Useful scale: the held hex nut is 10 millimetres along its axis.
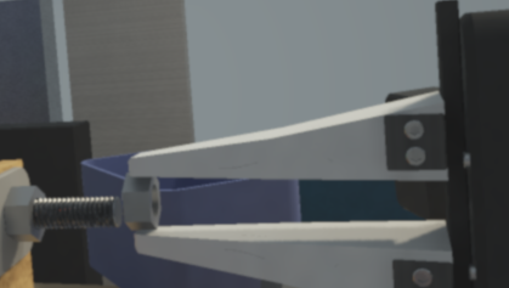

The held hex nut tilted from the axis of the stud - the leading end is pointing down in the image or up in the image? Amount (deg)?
0°
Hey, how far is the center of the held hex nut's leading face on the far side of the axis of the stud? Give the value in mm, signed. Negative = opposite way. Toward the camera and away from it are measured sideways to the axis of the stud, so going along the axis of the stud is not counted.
0
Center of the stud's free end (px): (118, 211)
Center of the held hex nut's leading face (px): (128, 201)
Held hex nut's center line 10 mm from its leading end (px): (154, 200)
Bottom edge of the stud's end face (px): (119, 227)
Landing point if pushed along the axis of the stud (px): (118, 201)
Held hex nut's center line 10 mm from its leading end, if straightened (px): (154, 200)
